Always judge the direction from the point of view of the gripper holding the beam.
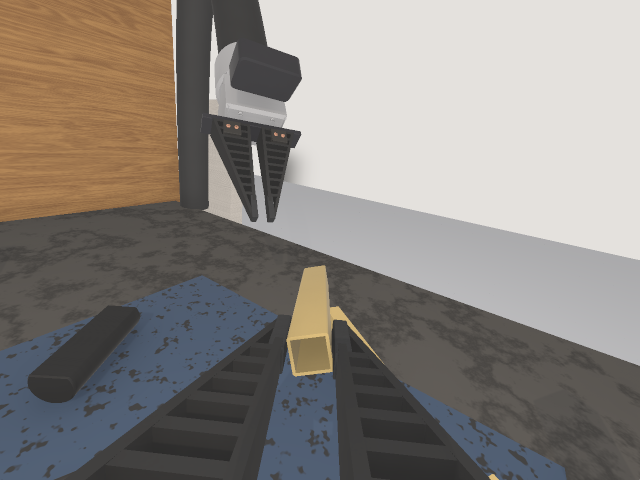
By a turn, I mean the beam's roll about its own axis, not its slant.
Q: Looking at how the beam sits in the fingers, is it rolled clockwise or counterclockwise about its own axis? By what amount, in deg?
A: counterclockwise, 14 degrees
